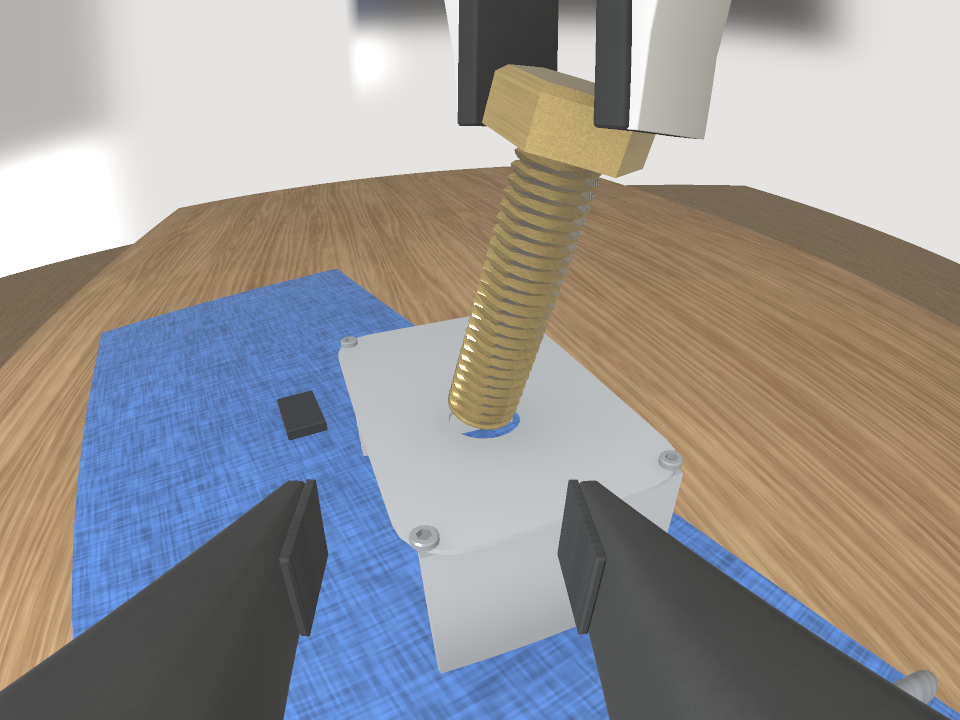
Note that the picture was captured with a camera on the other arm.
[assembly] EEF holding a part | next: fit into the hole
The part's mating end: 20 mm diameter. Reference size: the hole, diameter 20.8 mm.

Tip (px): (480, 406)
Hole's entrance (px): (484, 417)
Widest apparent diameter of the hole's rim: 72 px
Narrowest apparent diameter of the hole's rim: 40 px
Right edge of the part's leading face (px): (511, 411)
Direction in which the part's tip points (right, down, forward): [-0.23, 0.76, 0.60]
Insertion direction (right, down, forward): [0.03, 0.88, 0.47]
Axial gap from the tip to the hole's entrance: 3.9 mm
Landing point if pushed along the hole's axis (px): (481, 417)
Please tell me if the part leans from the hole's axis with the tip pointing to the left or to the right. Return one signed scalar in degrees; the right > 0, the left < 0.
-15
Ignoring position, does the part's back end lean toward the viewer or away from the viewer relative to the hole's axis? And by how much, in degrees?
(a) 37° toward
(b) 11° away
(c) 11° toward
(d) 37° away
c
